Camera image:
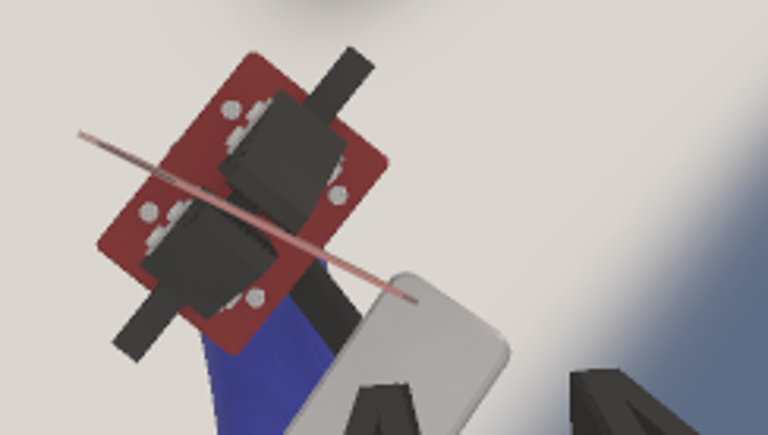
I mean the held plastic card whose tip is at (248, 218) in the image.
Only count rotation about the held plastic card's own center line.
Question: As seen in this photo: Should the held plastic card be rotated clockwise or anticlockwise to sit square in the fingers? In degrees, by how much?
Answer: 12 degrees clockwise
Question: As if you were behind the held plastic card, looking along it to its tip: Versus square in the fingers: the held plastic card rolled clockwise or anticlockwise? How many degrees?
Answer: 12 degrees clockwise
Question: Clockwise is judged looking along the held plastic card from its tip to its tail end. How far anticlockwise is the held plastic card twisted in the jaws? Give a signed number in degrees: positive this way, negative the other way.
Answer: 12
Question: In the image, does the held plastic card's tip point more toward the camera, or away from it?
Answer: toward
